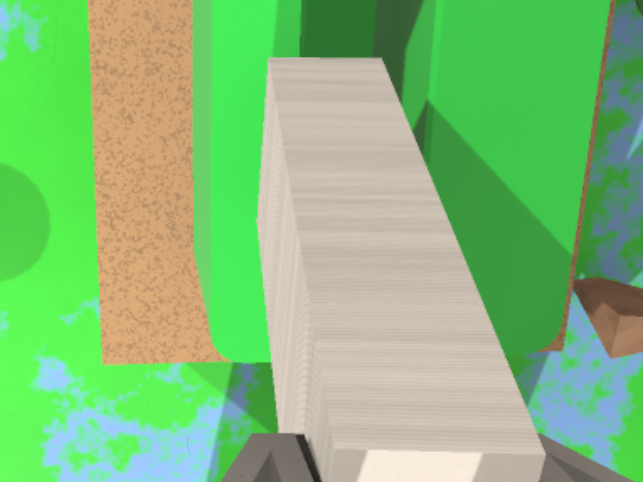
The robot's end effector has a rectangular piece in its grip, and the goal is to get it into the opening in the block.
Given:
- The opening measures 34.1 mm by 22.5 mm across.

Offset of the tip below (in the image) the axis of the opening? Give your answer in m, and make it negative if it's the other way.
0.0131
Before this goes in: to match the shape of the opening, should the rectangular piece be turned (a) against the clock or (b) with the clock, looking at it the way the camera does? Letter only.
a
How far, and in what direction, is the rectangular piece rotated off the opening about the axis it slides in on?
2 degrees clockwise
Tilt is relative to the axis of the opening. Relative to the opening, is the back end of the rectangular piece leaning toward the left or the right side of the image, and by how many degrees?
Toward the left side, 3 degrees
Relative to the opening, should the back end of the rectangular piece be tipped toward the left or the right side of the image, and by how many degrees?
Toward the right side, 3 degrees
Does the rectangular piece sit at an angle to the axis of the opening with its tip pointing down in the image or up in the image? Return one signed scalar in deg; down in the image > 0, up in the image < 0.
-9
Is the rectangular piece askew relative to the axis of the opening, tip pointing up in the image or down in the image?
up
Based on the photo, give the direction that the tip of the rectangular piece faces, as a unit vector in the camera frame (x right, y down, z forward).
[0.05, -0.57, 0.82]
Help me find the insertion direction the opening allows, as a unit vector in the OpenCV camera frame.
[-0.01, -0.44, 0.90]
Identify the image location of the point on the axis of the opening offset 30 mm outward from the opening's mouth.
[408, 96]
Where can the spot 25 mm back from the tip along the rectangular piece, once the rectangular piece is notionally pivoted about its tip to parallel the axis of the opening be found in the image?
[342, 180]
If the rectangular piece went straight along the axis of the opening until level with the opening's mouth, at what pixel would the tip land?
[312, 138]
